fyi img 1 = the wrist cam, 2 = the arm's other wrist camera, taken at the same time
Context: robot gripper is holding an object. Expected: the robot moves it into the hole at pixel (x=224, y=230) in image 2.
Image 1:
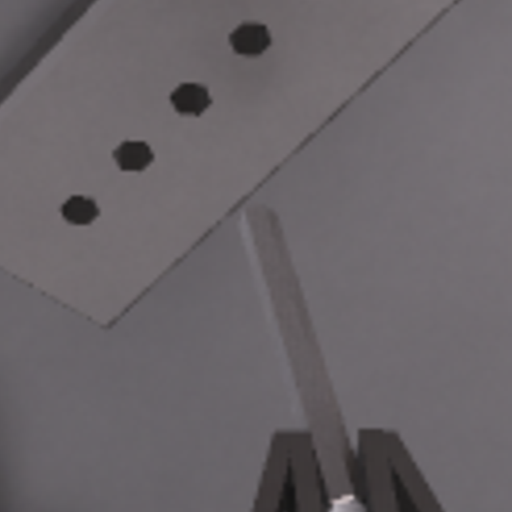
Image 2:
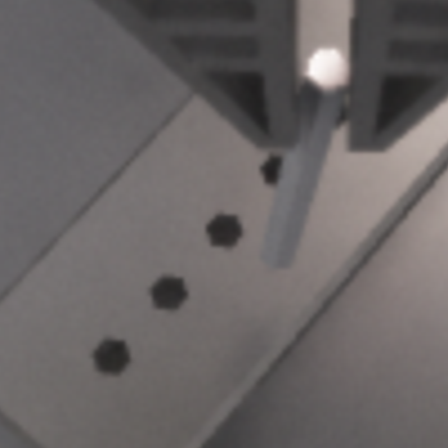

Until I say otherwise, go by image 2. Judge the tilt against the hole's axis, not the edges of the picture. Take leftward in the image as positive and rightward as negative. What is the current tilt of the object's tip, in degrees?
7°
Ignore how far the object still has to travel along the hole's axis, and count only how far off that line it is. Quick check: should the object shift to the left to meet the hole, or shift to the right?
It should shift to the left.
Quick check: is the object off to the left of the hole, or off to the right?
It's off to the right.
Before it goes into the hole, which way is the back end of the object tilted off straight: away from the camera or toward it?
The back end is tilted 2° away from the camera.
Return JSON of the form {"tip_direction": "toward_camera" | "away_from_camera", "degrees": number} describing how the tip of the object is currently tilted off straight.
{"tip_direction": "toward_camera", "degrees": 2}
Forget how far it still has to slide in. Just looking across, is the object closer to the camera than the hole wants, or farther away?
closer
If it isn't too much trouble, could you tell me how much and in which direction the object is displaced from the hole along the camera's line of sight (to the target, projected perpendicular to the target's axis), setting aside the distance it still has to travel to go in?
8 mm toward the camera
